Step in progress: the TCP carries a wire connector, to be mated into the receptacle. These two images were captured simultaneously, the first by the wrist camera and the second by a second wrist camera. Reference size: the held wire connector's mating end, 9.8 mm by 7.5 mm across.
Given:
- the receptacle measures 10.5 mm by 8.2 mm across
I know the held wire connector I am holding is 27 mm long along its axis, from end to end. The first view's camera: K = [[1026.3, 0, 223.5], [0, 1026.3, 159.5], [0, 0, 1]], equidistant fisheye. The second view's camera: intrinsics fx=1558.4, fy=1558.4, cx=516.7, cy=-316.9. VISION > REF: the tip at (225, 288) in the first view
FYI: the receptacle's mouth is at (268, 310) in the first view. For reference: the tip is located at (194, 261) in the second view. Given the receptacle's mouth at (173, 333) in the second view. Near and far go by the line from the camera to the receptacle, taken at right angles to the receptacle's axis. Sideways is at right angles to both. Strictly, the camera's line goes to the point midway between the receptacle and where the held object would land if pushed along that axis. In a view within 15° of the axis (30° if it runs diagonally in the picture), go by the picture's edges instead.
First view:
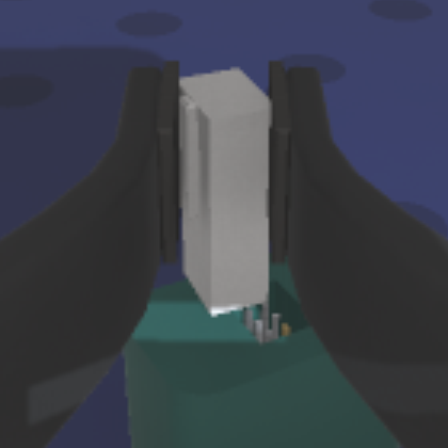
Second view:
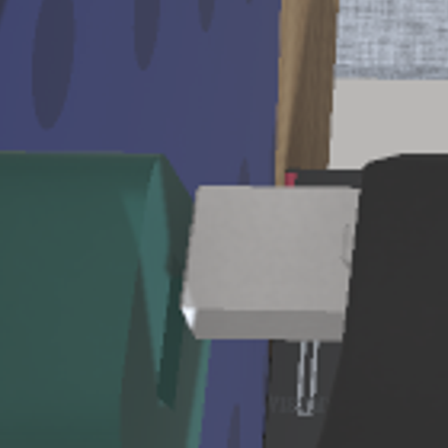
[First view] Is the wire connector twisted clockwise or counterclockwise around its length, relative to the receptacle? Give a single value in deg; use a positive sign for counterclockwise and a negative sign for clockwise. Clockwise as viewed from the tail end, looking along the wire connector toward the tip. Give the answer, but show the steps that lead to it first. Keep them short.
Across its tip, its midline runs from (197, 295) to (252, 281)
Matched to the receptacle, that would run from (198, 296) to (250, 280)
So it's rolled about 7° clockwise
Answer: -7

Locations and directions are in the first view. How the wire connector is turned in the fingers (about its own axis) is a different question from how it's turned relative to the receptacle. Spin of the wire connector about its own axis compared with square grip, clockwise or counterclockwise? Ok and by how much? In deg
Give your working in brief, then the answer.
Across its tip, its midline runs from (197, 295) to (252, 281)
Square in the fingers, that would run from (195, 288) to (254, 288)
So it's rolled about 22° counterclockwise
Answer: 22° counterclockwise

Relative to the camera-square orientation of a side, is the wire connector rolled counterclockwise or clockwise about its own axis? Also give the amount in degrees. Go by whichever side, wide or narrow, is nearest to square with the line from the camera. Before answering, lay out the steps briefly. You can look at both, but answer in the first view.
Across its tip, its midline runs from (197, 295) to (252, 281)
Square to the camera, that would run from (195, 288) to (254, 288)
So it's rolled about 22° counterclockwise
Answer: 22° counterclockwise

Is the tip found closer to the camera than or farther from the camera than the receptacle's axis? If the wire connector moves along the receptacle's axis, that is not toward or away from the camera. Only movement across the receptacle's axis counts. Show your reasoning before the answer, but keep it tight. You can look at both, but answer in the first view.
The first view: tip at (225, 288), receptacle at (268, 310)
The second view: tip at (194, 261), receptacle at (173, 333)
Let g be the gap along the axis, d the offset away from the first view's camera, and s the offset to the right in the first view
s ≈ -5.6 mm
In the first view it looks 2.6 mm out along the axis: 0.79 g + 0.62 d + 0.02 s = 2.6
In the second view it looks -5.4 mm across the axis (down is positive): -0.77 d + 0.64 s = -5.4
Solving: g = 1.6 mm, d = 2.4 mm
Answer: Farther

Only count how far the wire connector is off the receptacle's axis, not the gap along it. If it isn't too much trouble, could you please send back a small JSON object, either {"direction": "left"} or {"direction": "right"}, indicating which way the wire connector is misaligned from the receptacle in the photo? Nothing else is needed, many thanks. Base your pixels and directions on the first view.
{"direction": "left"}

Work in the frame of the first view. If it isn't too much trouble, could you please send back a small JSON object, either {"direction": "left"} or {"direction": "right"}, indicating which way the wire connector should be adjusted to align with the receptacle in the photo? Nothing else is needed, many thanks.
{"direction": "right"}
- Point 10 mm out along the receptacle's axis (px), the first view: (270, 245)
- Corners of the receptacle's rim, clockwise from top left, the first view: (220, 298), (275, 279), (319, 323), (261, 344)
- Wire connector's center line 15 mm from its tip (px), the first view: (225, 187)
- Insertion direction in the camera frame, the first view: [0.00, 0.87, 0.50]
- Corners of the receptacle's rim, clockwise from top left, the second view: (173, 254), (189, 276), (173, 410), (156, 395)
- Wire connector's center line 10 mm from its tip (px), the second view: (317, 263)
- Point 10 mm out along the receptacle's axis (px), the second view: (296, 335)
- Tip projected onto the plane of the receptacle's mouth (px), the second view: (173, 261)
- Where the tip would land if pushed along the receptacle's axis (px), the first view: (225, 298)

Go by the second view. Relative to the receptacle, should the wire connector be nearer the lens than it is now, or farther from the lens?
Farther
